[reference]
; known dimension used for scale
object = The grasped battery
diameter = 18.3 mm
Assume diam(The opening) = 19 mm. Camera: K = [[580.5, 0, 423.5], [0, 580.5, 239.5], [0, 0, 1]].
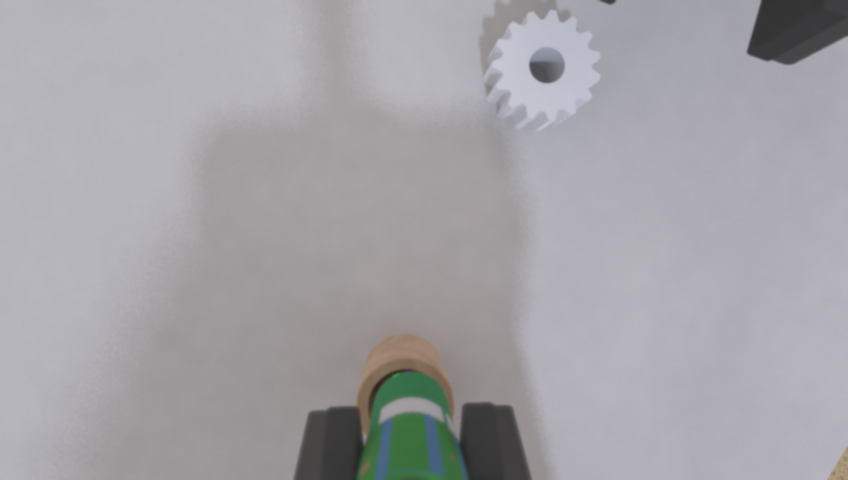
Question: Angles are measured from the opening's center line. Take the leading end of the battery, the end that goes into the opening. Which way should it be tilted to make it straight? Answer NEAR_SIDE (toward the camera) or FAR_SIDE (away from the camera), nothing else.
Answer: NEAR_SIDE

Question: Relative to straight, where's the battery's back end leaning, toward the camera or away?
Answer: It's leaning toward the camera.

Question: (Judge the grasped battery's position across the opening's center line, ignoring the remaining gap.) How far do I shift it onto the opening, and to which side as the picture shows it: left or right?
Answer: 1 mm to the left

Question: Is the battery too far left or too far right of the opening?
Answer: right

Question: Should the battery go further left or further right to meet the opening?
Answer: left
